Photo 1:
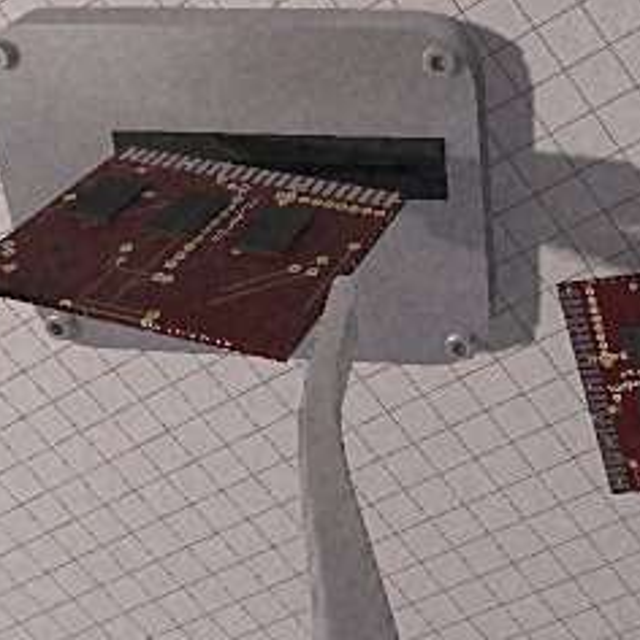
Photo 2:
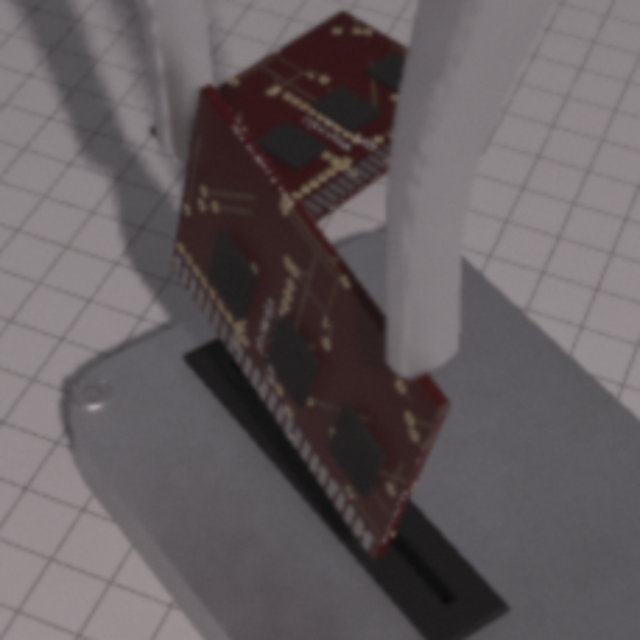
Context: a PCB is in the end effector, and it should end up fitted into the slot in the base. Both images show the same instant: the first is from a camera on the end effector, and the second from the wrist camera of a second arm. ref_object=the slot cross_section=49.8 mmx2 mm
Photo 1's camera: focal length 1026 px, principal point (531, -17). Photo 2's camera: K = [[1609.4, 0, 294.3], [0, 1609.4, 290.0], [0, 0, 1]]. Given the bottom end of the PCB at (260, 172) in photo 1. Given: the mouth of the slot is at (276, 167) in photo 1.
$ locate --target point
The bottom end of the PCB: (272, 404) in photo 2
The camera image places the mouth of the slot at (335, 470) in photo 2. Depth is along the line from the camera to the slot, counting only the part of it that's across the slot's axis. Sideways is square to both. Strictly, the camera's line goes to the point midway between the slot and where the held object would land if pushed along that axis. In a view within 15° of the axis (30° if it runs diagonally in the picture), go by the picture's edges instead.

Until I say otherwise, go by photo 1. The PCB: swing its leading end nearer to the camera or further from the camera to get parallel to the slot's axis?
Further
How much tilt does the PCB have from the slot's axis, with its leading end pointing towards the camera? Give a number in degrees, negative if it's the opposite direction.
7
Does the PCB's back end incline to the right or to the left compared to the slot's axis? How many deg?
8 deg left
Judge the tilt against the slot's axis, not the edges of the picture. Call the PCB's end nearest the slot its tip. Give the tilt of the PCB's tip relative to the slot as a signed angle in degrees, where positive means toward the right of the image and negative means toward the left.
+8°
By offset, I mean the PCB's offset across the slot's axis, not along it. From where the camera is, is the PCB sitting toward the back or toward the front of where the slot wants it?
front
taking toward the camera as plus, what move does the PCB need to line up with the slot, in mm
-9.0 mm
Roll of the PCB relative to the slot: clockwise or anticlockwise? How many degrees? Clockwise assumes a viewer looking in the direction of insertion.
2 deg clockwise
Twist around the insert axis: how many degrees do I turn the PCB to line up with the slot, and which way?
2°, counterclockwise
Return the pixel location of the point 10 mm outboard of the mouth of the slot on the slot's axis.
(255, 198)
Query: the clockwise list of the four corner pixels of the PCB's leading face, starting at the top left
(129, 145), (402, 192), (403, 201), (130, 153)
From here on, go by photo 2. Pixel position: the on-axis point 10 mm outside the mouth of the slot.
(340, 424)
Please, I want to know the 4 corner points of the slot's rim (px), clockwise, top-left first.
(229, 360), (240, 354), (456, 595), (444, 602)
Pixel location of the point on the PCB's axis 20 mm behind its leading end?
(296, 315)
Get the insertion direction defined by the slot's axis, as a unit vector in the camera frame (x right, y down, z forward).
[-0.04, 0.69, 0.72]
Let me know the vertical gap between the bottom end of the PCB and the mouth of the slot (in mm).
15.5
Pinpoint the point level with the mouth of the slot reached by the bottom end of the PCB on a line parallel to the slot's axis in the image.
(269, 478)
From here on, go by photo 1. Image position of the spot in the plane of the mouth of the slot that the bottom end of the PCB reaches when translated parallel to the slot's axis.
(293, 126)
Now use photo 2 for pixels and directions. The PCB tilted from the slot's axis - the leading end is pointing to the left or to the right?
Left
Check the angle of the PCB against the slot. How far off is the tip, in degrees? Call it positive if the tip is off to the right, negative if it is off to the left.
-7°
